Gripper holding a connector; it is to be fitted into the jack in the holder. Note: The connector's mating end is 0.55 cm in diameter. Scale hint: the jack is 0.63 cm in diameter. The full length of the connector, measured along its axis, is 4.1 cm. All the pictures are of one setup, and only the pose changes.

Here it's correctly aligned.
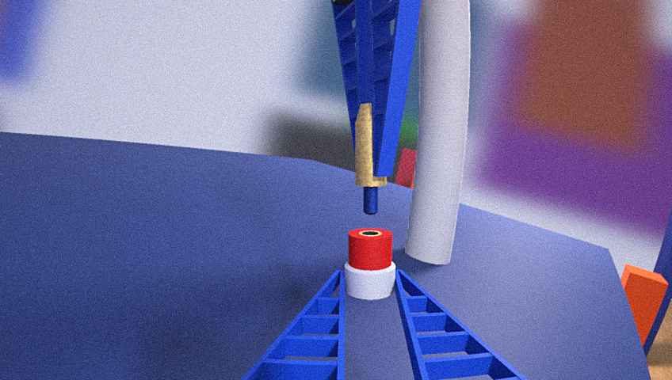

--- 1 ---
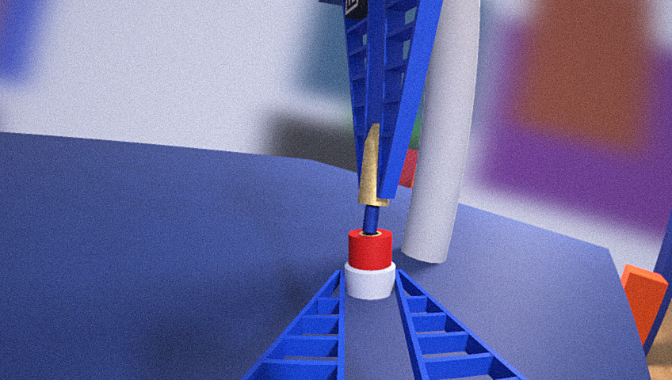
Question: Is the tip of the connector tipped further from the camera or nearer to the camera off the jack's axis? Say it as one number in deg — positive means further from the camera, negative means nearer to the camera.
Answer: -8
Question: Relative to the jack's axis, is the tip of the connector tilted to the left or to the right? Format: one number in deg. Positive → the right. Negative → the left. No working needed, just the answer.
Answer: -7
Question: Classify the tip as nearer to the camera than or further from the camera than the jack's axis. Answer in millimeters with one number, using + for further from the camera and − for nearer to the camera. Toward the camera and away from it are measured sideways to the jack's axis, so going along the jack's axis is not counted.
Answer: -2.6

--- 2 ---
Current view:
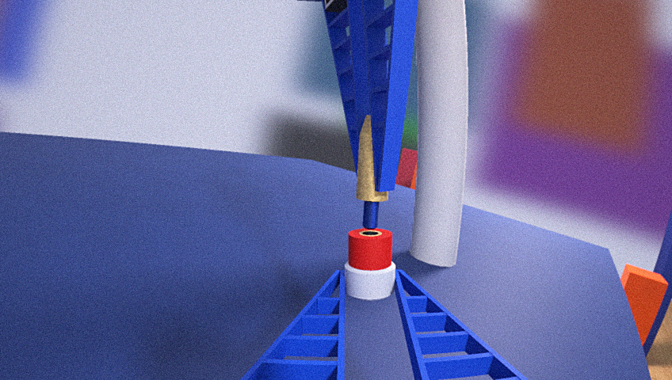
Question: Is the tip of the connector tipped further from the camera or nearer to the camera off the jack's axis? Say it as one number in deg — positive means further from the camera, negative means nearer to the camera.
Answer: -1
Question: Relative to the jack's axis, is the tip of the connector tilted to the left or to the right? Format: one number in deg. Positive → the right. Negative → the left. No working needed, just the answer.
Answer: -3
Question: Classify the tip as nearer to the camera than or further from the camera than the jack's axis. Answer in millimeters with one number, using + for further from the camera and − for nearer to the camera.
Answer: -4.7

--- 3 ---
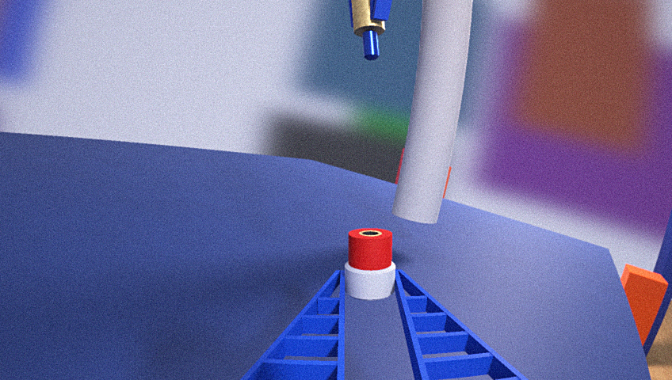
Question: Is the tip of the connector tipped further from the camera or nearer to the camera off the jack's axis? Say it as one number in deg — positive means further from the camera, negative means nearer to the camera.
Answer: -7
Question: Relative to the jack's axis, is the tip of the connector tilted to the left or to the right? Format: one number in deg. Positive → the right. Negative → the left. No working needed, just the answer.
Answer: 4
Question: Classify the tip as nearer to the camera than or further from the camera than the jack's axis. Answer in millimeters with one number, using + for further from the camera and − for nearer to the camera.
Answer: -1.8

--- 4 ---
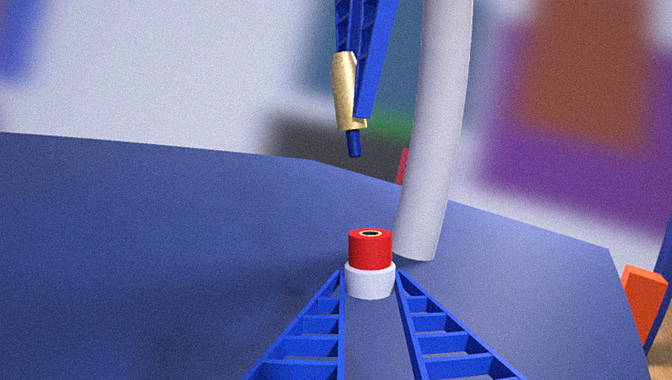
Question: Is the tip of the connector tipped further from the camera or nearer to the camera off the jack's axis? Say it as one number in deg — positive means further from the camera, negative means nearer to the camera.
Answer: 3
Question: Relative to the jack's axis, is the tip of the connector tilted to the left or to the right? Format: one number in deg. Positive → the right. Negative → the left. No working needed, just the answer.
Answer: 6
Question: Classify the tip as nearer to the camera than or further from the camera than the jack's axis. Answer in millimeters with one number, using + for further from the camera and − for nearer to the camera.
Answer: 7.5

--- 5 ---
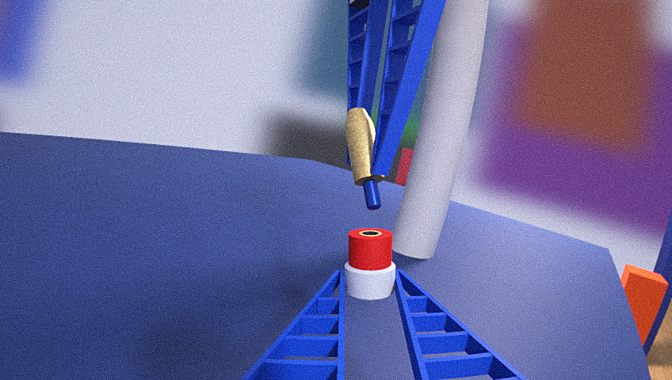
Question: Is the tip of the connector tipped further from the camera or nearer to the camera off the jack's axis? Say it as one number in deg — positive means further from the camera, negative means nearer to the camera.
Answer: -24
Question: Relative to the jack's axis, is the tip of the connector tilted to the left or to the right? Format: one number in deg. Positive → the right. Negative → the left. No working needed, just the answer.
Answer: 11
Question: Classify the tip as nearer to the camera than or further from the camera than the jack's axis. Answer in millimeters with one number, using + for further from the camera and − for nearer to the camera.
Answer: -2.2

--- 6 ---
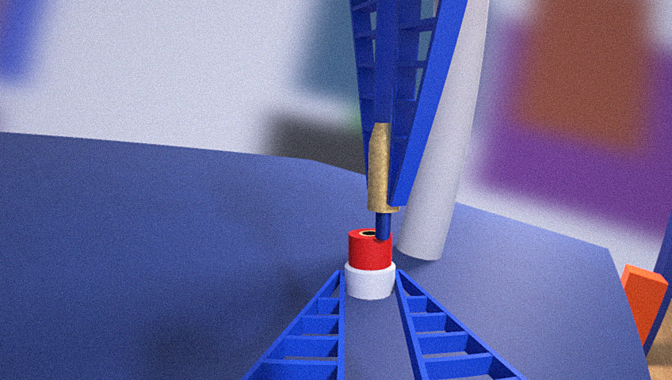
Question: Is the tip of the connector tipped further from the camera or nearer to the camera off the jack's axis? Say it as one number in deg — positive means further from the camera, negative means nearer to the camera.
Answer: 3
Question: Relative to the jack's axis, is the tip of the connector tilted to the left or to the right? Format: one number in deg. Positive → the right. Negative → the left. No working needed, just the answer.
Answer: -1
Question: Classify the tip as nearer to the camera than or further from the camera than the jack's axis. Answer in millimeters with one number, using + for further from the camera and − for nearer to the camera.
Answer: -8.9

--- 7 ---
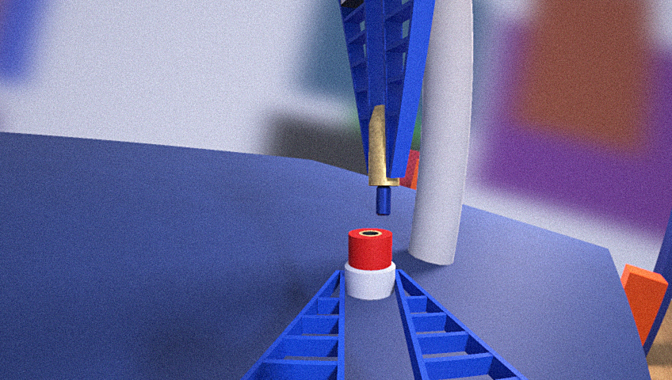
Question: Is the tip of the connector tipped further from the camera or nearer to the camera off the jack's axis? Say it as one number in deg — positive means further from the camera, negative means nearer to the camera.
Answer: -9
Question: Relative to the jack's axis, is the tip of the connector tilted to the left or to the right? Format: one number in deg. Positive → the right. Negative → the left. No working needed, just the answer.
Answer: 0
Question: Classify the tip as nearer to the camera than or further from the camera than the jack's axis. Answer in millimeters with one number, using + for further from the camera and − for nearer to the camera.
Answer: -2.1
